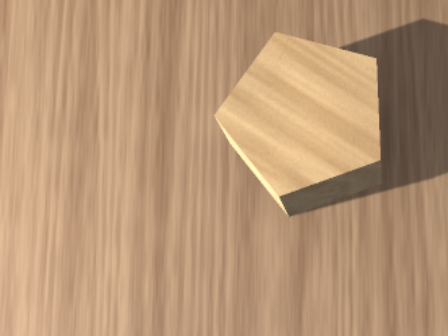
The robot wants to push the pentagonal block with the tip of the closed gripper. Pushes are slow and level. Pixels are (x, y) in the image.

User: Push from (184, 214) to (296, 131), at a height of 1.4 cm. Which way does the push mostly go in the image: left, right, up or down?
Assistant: right

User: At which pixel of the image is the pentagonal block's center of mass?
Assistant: (309, 126)

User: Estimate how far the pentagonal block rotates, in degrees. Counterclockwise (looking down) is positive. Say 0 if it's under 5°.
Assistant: 0
